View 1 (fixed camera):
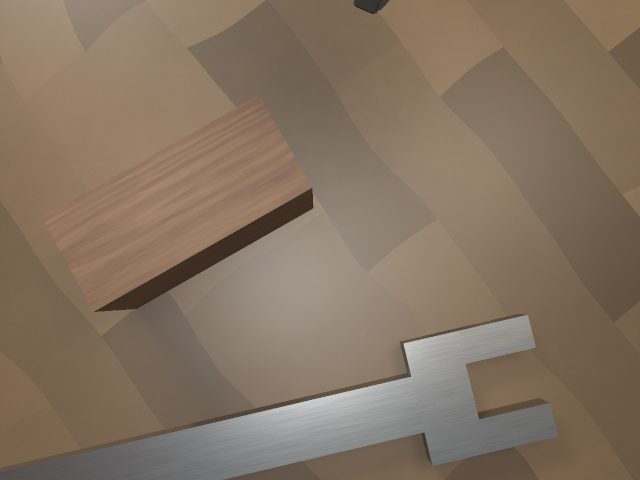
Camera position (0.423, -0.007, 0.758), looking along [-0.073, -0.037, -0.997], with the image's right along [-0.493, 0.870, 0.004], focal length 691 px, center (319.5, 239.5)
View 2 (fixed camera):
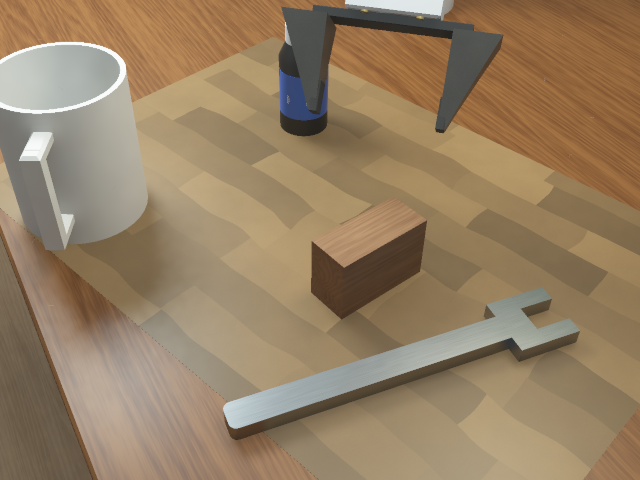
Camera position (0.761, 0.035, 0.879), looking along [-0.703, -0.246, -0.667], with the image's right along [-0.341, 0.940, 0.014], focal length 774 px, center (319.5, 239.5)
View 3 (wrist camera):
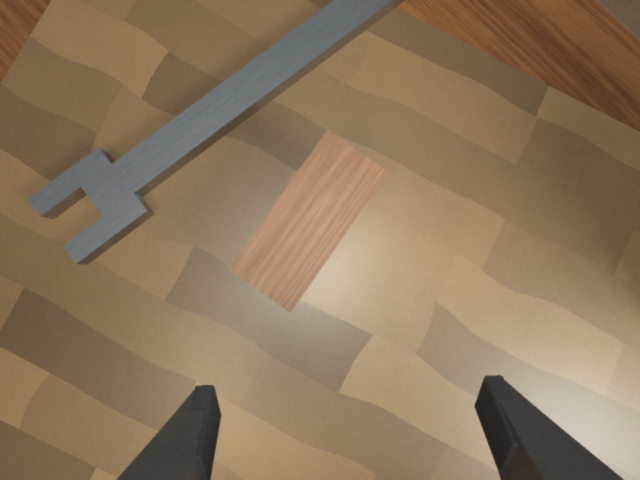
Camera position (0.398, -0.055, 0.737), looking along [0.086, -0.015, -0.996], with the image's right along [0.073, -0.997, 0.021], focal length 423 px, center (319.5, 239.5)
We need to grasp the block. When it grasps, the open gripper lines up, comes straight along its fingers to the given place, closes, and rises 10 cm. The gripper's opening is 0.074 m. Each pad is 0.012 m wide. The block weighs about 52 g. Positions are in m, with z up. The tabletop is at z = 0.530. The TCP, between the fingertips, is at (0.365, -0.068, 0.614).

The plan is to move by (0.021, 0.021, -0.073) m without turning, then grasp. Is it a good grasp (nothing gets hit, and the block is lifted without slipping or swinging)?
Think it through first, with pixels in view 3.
Open fingertips: (210, 303) and (371, 298)
Their height above the table: 0.011 m
Way in: clear.
The fingers overlap it by 0.010 m from their tips.
They only catch its edge, so the first finger pushes it aside.
Answer: No

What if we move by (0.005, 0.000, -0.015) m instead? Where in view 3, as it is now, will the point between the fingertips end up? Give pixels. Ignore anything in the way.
(346, 366)

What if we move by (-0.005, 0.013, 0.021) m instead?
(302, 438)

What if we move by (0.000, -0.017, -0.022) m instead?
(393, 380)

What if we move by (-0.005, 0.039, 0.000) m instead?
(209, 405)

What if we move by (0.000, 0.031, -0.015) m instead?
(249, 375)

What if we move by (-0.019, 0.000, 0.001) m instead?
(345, 465)

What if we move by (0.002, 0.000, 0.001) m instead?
(350, 389)

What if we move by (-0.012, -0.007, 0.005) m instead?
(375, 446)
